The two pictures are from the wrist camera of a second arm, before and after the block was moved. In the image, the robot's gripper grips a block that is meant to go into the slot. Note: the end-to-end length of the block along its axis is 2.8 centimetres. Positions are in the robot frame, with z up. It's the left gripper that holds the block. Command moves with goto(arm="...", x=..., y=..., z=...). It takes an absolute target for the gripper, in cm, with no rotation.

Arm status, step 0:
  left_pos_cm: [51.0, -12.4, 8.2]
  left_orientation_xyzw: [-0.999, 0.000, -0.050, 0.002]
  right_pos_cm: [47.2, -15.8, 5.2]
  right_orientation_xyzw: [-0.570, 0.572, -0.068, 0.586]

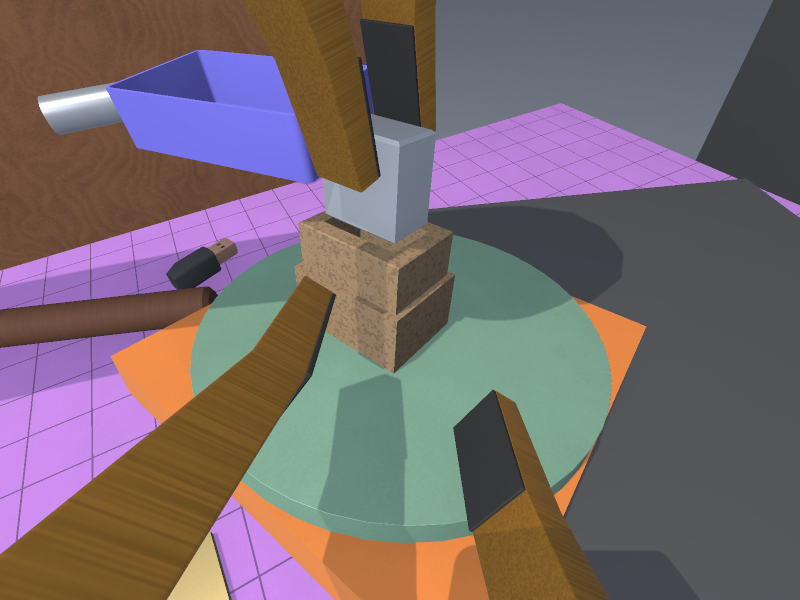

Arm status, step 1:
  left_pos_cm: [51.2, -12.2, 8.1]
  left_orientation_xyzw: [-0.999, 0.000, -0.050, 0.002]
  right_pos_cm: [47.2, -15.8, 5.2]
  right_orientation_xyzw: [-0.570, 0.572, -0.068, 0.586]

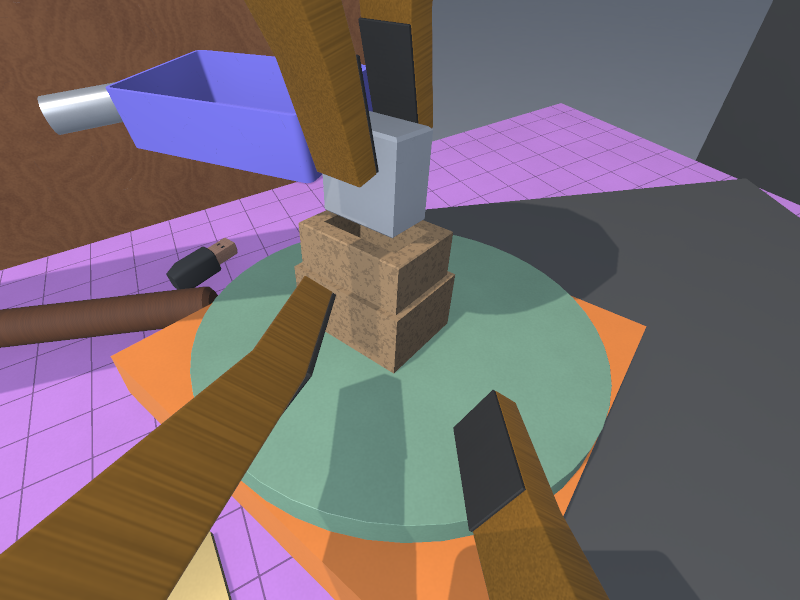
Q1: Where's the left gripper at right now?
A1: [51.2, -12.2, 8.1]
